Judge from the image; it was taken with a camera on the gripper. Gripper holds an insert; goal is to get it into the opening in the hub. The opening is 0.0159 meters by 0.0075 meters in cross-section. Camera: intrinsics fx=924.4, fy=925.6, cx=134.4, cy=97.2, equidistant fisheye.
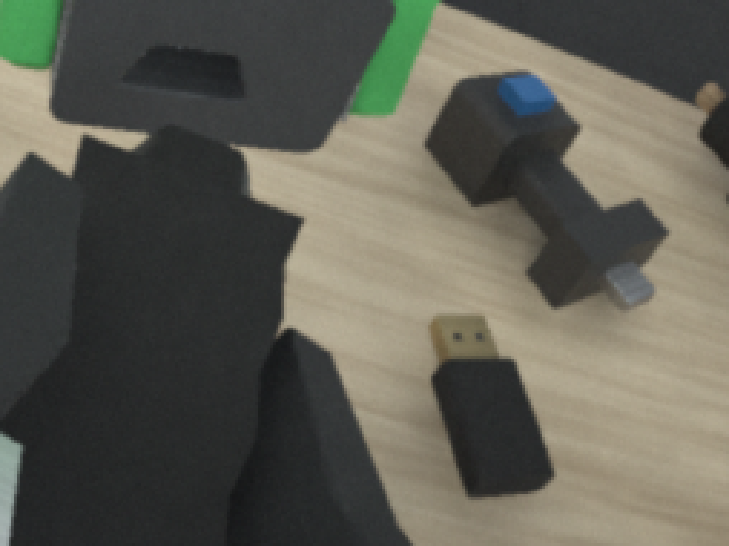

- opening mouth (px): [189, 73]
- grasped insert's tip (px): [198, 155]
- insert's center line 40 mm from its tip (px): [90, 469]
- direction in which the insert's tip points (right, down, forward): [0.28, -0.65, 0.71]
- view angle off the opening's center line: 45°
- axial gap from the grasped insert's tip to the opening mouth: 13.2 mm
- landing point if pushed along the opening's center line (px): [189, 73]
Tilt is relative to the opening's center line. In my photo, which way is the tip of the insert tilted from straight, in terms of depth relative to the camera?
Away from the camera
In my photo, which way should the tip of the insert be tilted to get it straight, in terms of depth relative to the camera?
Toward the camera
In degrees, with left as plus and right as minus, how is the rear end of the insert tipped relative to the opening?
+17°
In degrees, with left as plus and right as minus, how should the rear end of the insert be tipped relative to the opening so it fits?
-17°
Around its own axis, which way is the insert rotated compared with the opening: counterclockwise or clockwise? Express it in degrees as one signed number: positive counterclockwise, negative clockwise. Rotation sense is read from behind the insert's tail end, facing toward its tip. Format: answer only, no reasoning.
0
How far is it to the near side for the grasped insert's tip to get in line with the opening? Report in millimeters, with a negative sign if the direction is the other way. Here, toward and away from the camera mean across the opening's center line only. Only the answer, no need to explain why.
0.0
